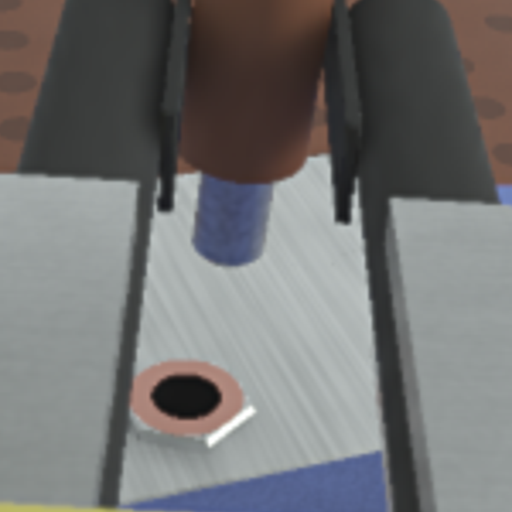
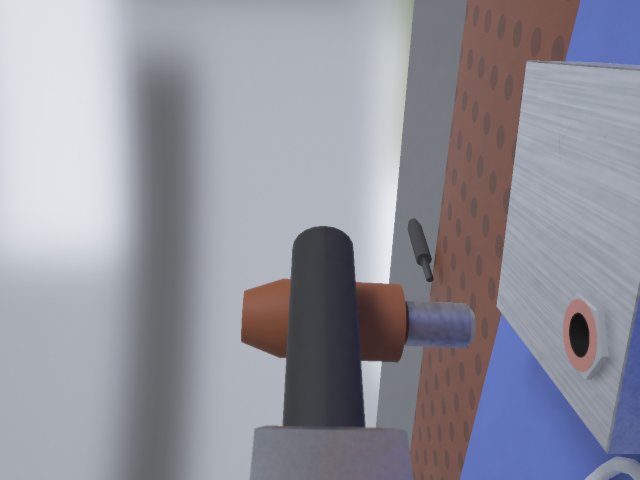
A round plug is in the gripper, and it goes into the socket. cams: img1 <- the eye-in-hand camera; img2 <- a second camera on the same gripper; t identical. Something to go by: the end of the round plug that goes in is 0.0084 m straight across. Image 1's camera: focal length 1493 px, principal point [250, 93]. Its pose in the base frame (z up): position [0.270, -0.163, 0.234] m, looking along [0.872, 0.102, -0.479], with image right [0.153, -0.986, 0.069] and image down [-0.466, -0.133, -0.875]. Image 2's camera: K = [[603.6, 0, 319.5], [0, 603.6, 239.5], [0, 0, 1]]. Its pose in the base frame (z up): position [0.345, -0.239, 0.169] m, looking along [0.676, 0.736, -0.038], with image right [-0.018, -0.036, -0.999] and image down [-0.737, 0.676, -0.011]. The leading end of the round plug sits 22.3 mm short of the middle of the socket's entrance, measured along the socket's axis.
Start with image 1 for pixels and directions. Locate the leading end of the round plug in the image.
[226, 253]
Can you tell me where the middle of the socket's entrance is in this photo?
[186, 396]
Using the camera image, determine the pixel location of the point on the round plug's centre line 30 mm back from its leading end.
[260, 18]
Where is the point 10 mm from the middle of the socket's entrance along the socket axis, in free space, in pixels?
[190, 331]
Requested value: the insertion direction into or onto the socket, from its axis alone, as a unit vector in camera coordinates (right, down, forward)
[-0.07, 0.87, 0.48]
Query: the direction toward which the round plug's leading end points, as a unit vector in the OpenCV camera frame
[-0.12, 0.87, 0.48]
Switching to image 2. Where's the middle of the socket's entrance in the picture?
[579, 335]
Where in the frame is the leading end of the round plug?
[470, 325]
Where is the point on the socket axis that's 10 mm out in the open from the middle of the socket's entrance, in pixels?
[528, 334]
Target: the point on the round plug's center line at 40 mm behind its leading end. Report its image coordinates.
[257, 316]
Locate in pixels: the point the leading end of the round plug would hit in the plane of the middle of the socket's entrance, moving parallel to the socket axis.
[587, 326]
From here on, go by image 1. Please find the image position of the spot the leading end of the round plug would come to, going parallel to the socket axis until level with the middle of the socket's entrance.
[215, 404]
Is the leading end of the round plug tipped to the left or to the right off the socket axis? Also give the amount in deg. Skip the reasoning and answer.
Left, 3 degrees
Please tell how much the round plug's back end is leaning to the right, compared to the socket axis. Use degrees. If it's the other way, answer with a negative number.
3
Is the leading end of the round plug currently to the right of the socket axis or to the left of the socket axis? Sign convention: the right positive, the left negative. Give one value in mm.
3.6
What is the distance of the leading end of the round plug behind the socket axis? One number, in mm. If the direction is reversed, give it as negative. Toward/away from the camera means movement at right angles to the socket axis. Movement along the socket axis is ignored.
-1.1
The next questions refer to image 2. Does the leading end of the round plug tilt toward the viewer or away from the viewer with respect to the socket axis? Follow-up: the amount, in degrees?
Away, 2 degrees
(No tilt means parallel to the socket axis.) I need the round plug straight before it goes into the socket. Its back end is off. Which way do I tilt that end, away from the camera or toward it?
Away from the camera.
